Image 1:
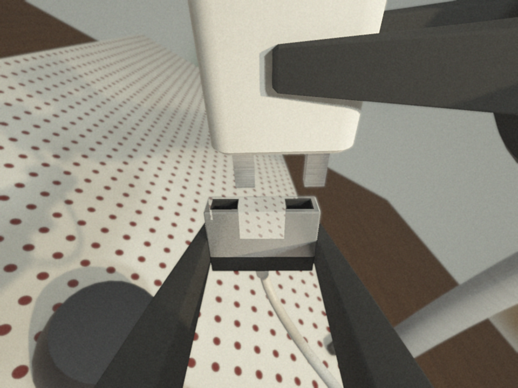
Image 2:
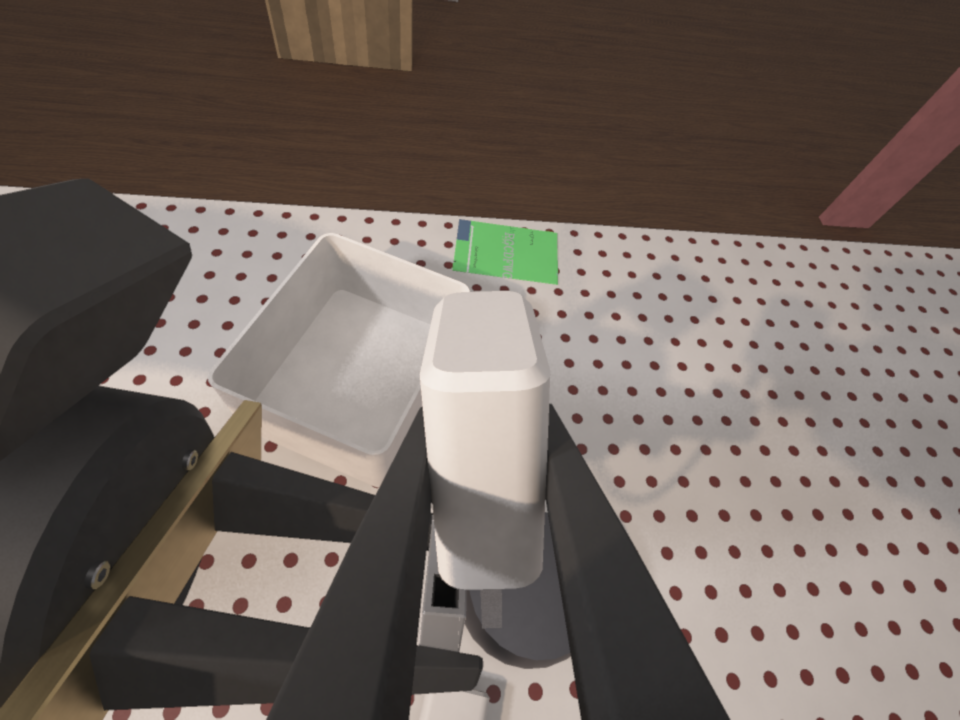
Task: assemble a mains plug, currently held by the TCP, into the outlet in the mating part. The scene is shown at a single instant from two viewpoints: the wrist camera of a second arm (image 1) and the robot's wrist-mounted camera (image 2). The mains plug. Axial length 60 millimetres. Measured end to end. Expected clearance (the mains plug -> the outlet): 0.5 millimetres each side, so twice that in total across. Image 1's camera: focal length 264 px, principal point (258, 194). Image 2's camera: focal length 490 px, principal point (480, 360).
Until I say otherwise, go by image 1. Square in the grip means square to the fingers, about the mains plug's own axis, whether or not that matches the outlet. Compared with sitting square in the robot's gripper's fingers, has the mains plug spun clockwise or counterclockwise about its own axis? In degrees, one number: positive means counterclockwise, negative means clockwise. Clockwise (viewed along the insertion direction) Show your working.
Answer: Across its tip, its midline runs from (236, 185) to (323, 183)
Square in the fingers, that would run from (236, 185) to (323, 183)
So it's rolled about 0°
=> 0
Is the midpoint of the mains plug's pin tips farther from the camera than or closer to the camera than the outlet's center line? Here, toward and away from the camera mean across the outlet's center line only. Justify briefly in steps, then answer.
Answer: Image 1: tip at (279, 184), outlet at (261, 203)
Image 2: tip at (490, 570), outlet at (448, 549)
Let g be the gap along the axis, d the offset away from image 1's camera, and s the offset to the right in image 1
s ≈ 5.4 mm
In image 1 it looks 6.3 mm out along the axis: 0.83 g + 0.55 d - 0.02 s = 6.3
In image 2 it looks 10.0 mm across the axis (right is positive): 1.0 d + 0.02 s = 10.0
Solving: g = 1.2 mm, d = 9.9 mm
=> farther
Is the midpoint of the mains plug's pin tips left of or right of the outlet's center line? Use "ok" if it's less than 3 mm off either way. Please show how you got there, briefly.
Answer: Tip at (279, 184), outlet at (261, 203)
Gap along the axis ≈ 1.1 mm
Pushed straight in, it lands at (279, 187)
Its miss has a component of 17.2 px right
Scale that way ≈ 3.2 px/mm
Offset = 17.2 / 3.2 = 5.4 mm
=> right
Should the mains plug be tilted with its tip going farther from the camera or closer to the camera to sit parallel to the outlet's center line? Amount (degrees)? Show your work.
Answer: If it were straight, the mains plug would be seen about 61° from end-on
It's seen about 52° from end-on
Its rear end leans 61 - 52 = 9° closer to the camera, so its tip points farther from the camera
=> 9° closer
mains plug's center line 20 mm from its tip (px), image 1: (281, 127)
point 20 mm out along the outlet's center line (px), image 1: (261, 139)
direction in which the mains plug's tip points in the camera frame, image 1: [0.03, 0.76, 0.65]
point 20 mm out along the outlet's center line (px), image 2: (457, 484)
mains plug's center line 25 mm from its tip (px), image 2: (488, 483)
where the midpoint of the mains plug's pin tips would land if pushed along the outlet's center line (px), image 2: (489, 573)
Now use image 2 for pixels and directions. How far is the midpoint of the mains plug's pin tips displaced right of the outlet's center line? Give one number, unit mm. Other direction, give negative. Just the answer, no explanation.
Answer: 10.3
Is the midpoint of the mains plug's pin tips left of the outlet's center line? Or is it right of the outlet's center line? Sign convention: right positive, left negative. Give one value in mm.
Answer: 10.3
